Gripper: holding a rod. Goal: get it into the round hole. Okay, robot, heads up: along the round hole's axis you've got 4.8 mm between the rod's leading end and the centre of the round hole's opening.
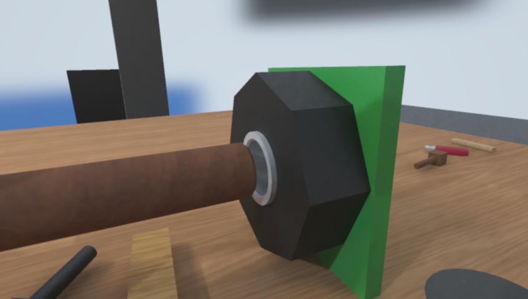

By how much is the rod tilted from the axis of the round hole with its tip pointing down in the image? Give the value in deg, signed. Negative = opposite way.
0
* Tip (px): [247, 169]
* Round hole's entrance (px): [255, 168]
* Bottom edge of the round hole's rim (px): [260, 196]
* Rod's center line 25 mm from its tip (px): [201, 177]
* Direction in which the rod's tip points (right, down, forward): [0.91, -0.14, 0.39]
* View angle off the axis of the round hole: 69°
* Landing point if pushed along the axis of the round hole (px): [255, 167]
